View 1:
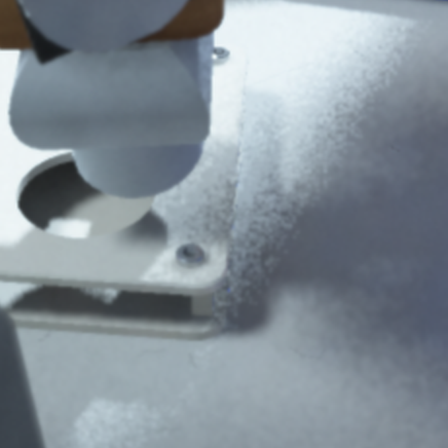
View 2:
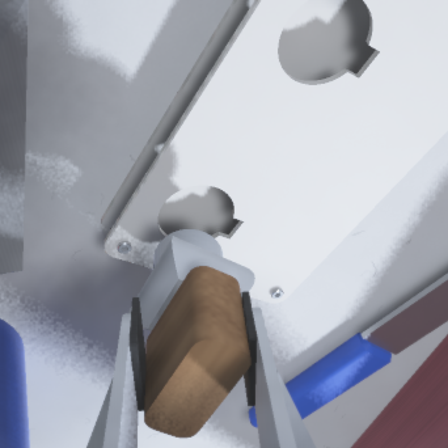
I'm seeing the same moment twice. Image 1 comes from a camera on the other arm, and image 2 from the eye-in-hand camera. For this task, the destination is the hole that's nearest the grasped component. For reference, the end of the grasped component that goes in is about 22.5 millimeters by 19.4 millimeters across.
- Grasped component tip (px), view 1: [140, 149]
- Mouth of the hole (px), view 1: [86, 191]
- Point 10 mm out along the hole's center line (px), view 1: [80, 137]
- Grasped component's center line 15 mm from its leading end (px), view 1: [121, 74]
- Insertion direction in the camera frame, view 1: [-0.01, 0.71, 0.71]
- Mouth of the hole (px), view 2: [196, 216]
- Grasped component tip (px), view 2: [188, 257]
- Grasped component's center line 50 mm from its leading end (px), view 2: [194, 383]
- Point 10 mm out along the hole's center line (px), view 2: [203, 241]
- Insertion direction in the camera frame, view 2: [-0.14, -0.76, 0.64]
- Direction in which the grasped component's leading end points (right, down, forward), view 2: [0.01, -0.62, 0.78]
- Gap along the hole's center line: 7.7 mm
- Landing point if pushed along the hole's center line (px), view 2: [183, 238]
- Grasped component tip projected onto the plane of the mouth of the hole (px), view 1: [142, 190]
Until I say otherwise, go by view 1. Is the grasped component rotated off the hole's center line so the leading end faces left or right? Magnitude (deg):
Right, 8°
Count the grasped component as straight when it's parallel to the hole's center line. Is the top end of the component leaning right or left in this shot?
Left.
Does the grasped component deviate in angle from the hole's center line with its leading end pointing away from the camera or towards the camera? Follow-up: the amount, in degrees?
Away, 12°
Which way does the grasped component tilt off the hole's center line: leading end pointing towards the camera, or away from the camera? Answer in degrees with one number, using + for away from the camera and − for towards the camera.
12
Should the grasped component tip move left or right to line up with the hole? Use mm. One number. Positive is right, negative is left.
-8.6
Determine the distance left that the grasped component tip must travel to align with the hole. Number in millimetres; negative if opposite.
8.6
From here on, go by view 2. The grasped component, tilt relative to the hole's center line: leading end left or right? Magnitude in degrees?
Right, 6°
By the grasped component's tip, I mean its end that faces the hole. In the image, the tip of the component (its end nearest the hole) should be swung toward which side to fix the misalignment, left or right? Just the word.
left
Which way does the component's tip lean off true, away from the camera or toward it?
Away
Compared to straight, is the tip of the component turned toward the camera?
No
